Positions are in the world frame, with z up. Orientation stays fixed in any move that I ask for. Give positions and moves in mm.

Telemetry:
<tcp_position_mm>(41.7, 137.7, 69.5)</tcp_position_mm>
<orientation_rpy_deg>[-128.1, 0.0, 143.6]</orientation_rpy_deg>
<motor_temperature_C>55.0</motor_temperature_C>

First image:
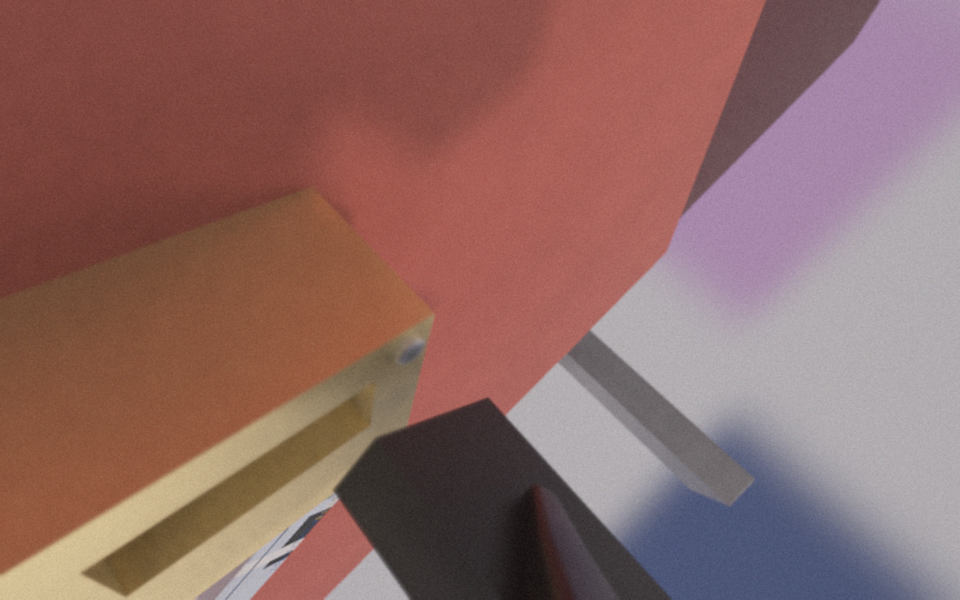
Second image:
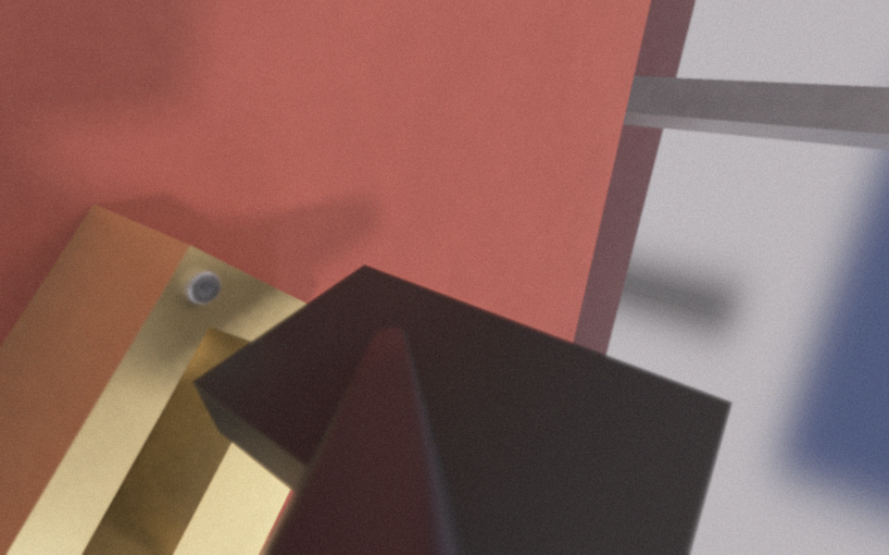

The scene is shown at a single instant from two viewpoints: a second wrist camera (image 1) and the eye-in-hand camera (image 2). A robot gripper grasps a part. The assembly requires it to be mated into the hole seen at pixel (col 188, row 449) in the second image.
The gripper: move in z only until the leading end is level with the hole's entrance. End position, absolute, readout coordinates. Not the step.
(41.7, 137.7, 59.4)
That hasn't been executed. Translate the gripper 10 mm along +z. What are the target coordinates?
(41.7, 137.7, 79.5)
